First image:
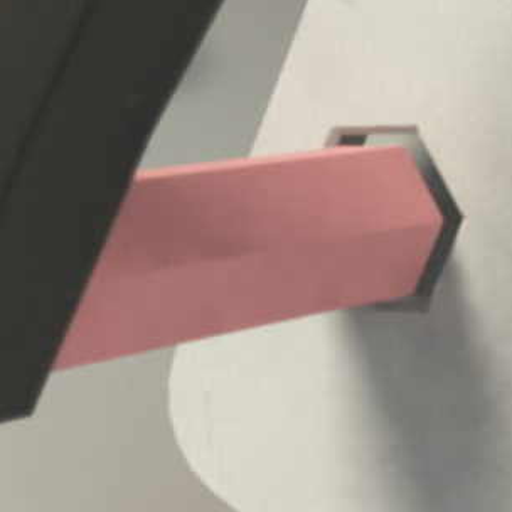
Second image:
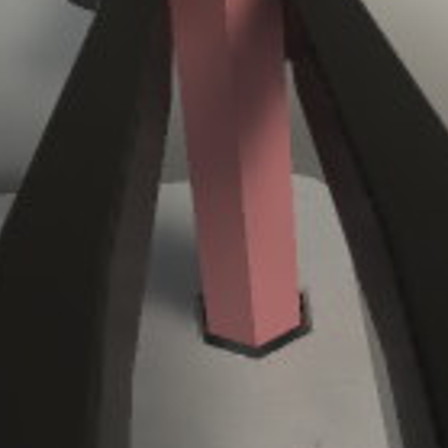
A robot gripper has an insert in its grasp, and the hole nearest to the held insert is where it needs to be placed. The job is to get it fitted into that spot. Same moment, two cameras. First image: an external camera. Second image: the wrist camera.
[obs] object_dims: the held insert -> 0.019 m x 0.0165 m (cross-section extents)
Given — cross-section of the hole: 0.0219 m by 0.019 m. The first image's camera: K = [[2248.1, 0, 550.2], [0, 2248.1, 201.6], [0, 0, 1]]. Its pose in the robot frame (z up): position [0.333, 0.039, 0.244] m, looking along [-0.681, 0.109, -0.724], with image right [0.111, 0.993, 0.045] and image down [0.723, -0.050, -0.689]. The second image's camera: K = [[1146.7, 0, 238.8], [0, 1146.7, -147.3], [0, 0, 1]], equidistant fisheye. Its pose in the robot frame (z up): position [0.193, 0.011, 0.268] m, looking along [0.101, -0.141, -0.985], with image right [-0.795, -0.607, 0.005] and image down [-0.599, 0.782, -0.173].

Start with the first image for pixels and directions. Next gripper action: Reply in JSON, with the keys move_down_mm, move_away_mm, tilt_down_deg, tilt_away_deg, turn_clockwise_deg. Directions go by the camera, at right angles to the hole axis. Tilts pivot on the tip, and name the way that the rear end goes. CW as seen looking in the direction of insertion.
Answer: {"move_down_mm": 0.0, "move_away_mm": 0.0, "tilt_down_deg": 0, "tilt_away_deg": 0, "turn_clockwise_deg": 0}
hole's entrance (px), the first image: (379, 219)
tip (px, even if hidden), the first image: (378, 219)
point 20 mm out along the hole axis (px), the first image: (264, 239)
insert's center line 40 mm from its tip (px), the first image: (128, 261)
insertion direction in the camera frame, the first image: [0.54, -0.10, 0.84]
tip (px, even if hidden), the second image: (253, 313)
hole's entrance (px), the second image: (253, 313)
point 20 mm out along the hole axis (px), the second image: (245, 232)
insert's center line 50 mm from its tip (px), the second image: (232, 87)
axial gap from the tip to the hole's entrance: 0.2 mm
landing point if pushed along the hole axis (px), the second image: (253, 313)
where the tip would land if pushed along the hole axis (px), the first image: (379, 218)
